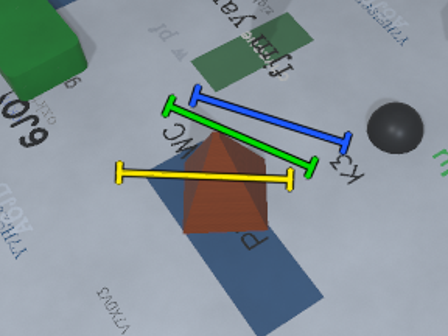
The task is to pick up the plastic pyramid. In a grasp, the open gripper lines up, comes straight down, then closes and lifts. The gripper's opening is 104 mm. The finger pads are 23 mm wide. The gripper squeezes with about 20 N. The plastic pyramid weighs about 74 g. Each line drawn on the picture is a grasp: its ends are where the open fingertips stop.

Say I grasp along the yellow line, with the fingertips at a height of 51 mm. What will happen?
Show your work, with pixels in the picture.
Open fingertips: [119, 172] and [290, 179]
Way in: clear.
The fingers overlap it by 12 mm from their tips.
Width at the pads: 18 mm
Once gripped, the pads press on it about 20° from head-on.
Weight: about 74 g
Center of mass: [223, 180], 7 mm horizontally from the middle of where it's gripped
The pads can hold that.
Answer: It's held firmly, and lifts cleanly.
